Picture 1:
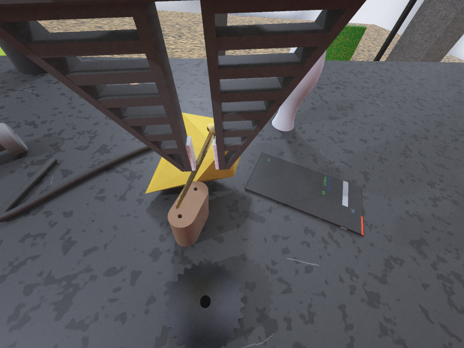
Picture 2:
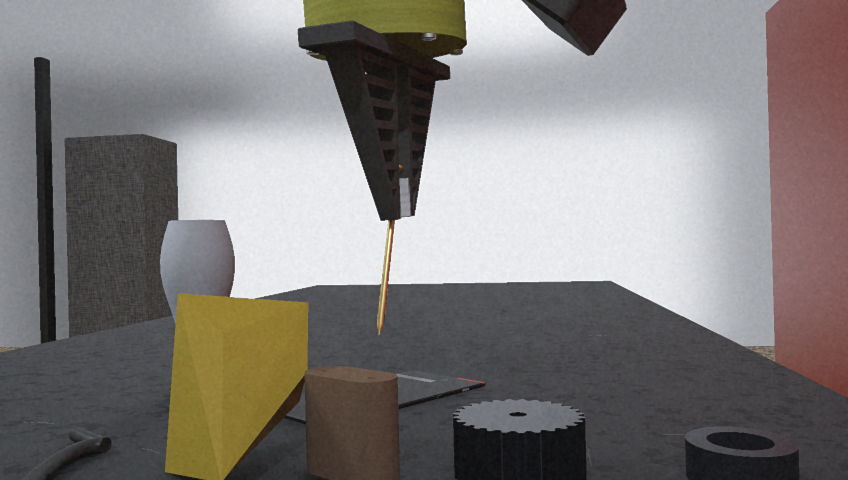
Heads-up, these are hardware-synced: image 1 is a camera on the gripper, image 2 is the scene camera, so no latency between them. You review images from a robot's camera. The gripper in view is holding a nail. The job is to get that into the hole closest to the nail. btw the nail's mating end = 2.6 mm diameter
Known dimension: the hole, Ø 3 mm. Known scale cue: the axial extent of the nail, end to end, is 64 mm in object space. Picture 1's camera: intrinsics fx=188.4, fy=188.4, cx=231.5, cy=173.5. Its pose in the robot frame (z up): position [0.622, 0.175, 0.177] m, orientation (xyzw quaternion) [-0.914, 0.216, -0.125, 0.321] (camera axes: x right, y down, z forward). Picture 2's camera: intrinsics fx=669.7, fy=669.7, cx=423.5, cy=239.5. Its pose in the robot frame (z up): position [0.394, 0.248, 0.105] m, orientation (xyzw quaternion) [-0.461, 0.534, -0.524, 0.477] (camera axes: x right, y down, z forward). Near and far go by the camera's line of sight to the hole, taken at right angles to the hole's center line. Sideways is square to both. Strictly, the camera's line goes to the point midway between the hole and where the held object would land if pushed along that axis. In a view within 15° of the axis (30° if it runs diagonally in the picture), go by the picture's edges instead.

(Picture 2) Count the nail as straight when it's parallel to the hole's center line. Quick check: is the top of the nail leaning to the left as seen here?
No.
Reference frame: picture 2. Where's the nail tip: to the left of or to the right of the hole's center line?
Right
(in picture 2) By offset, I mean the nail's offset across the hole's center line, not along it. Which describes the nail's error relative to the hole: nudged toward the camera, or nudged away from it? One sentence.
It's nudged toward the camera.
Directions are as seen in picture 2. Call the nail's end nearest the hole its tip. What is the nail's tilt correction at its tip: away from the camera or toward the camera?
The tip needs 19° away from the camera.
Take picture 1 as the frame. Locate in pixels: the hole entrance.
(179, 216)
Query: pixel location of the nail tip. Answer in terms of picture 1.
(176, 209)
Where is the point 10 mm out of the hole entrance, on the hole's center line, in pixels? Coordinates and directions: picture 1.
(178, 208)
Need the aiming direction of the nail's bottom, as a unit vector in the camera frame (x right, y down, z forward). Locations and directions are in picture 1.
[-0.42, 0.60, 0.68]
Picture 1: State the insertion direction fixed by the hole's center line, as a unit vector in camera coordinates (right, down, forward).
[-0.09, 0.64, 0.76]
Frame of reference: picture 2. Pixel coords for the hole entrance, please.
(372, 377)
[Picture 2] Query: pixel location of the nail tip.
(379, 334)
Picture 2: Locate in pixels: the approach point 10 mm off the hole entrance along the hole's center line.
(371, 349)
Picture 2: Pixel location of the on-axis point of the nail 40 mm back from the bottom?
(390, 227)
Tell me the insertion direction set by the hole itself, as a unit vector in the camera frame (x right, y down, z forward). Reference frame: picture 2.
[0.03, 1.00, 0.00]
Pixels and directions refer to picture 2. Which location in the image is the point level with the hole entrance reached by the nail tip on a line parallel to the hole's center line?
(380, 377)
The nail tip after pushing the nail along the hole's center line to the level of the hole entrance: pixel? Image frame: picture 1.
(179, 220)
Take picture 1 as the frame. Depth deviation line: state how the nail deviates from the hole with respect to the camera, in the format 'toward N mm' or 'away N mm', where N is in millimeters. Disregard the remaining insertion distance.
toward 2.8 mm
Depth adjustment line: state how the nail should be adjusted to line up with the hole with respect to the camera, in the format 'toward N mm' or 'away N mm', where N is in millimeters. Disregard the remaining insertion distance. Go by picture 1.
away 2.8 mm
